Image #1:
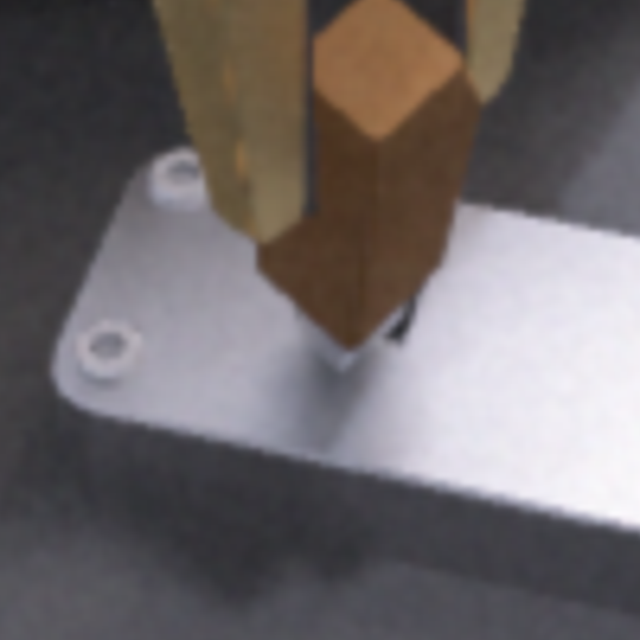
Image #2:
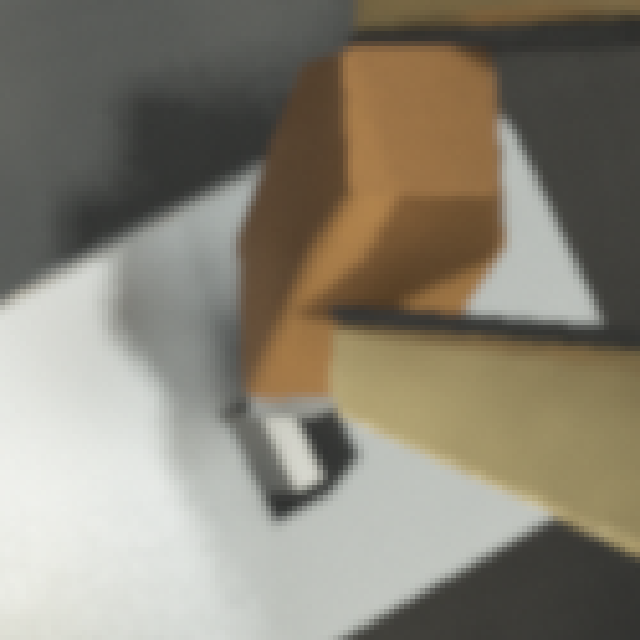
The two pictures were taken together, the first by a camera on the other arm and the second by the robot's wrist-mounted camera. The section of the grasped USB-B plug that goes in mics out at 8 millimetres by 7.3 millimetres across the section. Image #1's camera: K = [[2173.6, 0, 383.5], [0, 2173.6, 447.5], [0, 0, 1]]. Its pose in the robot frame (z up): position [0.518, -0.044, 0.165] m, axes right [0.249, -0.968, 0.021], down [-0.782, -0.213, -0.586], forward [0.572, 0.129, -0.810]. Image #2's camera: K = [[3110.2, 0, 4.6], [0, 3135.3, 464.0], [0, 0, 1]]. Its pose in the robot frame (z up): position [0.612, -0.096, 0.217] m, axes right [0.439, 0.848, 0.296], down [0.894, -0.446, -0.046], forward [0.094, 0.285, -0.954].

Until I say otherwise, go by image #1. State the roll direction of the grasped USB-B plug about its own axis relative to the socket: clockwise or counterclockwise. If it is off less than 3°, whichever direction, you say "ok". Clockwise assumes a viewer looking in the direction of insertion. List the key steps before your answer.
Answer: Across its leading end, its midline runs from (312, 290) to (372, 345)
Matched to the socket, that would run from (302, 306) to (382, 328)
So it's rolled about 28° clockwise
Final answer: Clockwise
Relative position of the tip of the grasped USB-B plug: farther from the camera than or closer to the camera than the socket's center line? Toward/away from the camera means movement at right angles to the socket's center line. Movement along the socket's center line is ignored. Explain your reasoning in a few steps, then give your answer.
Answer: Image #1: leading end at (342, 317), socket at (373, 300)
Image #2: leading end at (298, 362), socket at (295, 443)
Let g be the gap along the axis, d the offset away from image #1's camera, and s the offset to the right in image #1
s ≈ -2.7 mm
In image #1 it looks -1.6 mm out along the axis: 0.64 g + 0.77 d + 0.01 s = -1.6
In image #2 it looks -5.5 mm across the axis (down is positive): 0.84 d + 0.55 s = -5.5
Solving: g = 3.3 mm, d = -4.8 mm
Final answer: Closer
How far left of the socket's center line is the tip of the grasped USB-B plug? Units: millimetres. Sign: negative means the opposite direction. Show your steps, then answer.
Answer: Leading end at (342, 317), socket at (373, 300)
Gap along the axis ≈ 3.3 mm
Pushed straight in, it lands at (342, 341)
Its miss has a component of 30.4 px left
Scale that way ≈ 11.11 px/mm
Offset = 30.4 / 11.11 = 2.7 mm
Final answer: 2.7
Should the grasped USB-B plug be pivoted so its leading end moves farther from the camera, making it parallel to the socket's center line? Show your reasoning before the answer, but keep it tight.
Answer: If it were straight, the grasped USB-B plug would be seen about 39° from end-on
It's seen about 21° from end-on
Its rear end leans 39 - 21 = 18° closer to the camera, so its leading end points farther from the camera
Final answer: No
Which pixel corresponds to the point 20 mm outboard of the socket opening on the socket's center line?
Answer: (377, 146)
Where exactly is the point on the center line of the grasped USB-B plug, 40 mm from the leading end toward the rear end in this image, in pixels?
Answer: (370, 112)
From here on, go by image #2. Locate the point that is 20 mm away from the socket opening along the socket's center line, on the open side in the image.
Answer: (414, 427)
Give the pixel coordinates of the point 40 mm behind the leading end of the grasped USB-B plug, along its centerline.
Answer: (397, 167)
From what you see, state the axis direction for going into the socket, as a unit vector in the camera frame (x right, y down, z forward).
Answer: [-0.30, 0.05, 0.95]
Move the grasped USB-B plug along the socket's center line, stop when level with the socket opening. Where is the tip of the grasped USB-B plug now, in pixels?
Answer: (280, 366)
